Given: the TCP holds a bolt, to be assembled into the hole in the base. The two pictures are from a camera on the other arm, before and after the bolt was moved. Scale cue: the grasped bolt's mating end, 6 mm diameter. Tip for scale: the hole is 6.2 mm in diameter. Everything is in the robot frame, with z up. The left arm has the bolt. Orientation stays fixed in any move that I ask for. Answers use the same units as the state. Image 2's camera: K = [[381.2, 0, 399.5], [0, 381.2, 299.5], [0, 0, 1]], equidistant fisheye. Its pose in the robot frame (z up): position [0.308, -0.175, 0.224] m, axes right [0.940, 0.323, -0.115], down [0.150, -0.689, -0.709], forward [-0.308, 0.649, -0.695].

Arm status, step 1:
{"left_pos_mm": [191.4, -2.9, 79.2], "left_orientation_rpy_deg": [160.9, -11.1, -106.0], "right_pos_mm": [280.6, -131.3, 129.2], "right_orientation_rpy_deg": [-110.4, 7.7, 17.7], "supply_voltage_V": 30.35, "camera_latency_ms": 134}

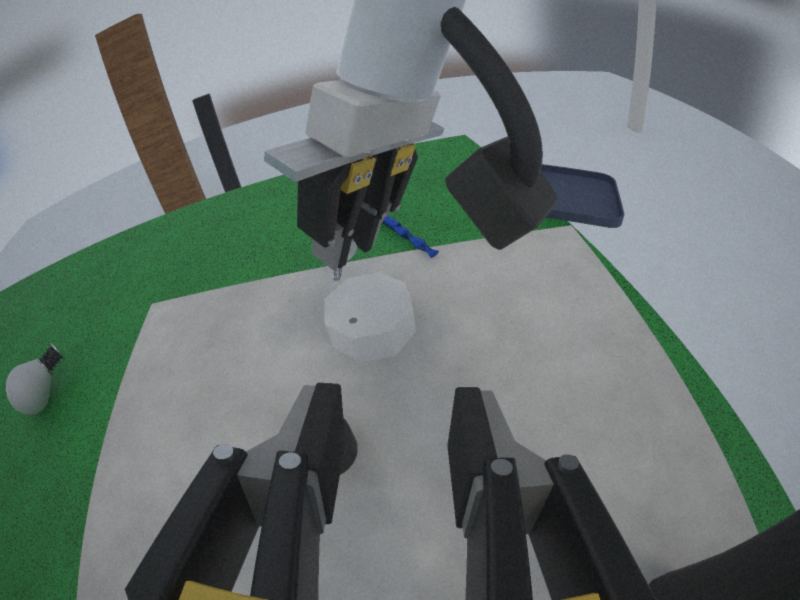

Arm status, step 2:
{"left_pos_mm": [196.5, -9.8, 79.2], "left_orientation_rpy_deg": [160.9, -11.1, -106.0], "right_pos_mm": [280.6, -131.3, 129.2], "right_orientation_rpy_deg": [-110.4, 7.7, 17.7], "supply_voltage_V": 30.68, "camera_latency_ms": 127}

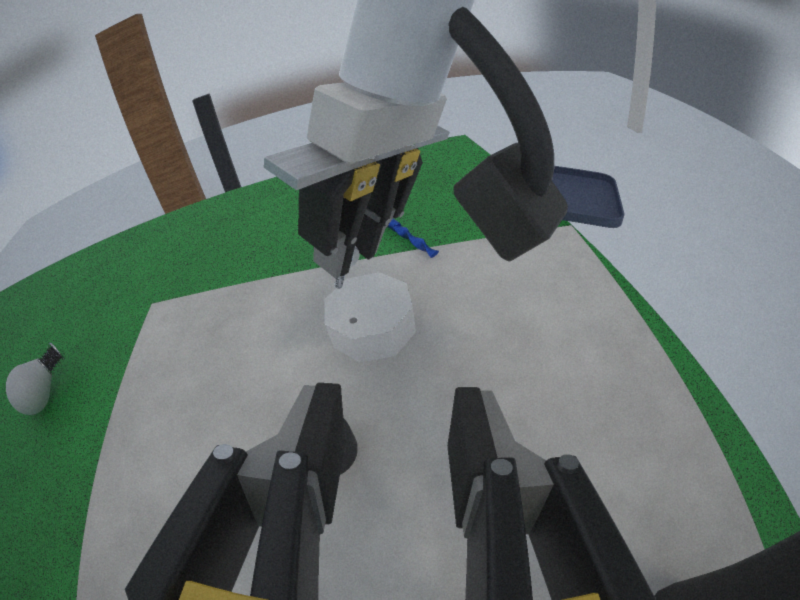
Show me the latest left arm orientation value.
[160.9, -11.1, -106.0]
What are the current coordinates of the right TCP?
[280.6, -131.3, 129.2]
